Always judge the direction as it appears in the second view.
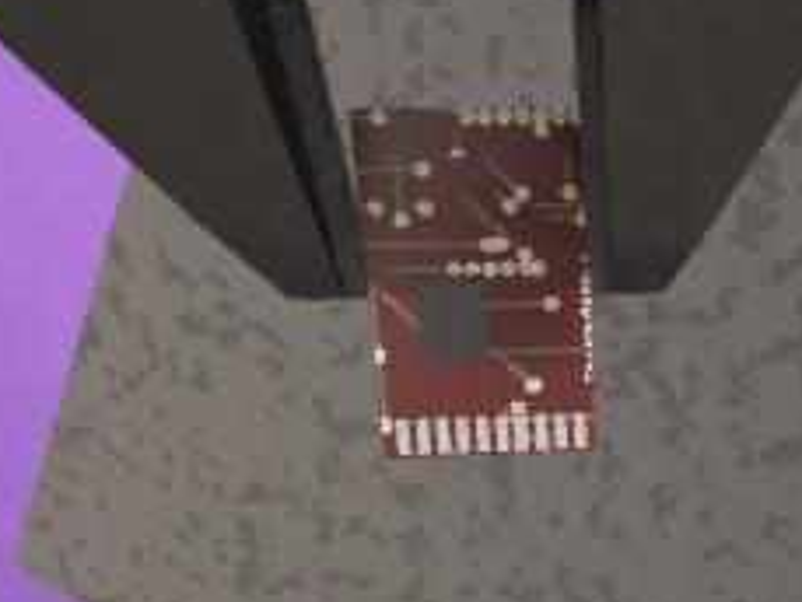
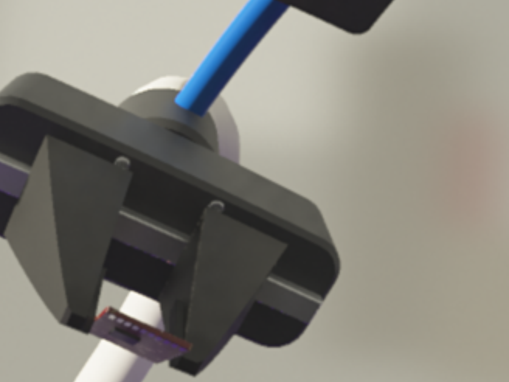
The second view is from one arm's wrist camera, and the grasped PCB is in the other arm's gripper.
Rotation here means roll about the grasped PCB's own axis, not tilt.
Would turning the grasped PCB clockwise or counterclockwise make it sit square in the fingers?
Counterclockwise
